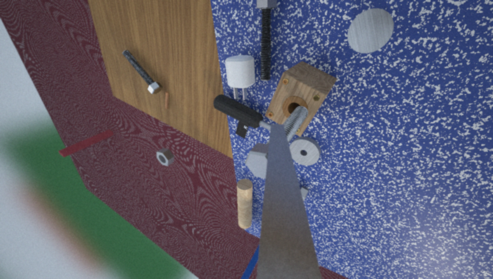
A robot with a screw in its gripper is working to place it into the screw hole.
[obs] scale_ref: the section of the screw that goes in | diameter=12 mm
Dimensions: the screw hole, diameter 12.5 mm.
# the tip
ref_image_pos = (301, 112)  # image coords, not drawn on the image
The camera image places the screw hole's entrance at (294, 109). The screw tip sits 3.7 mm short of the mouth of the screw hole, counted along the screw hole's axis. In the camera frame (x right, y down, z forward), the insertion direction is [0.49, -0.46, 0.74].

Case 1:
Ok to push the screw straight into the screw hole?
Not yet. Swing the screw's tail end 2° toward the top of the picture, pivoting on its tip. Shift the screw 0.0076 m to the left. Then push it straight in.
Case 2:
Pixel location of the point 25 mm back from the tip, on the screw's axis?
(291, 125)
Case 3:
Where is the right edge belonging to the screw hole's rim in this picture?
(301, 110)
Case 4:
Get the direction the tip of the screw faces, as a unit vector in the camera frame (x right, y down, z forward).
[0.49, -0.49, 0.72]
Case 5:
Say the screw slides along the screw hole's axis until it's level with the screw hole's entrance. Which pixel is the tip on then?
(302, 110)
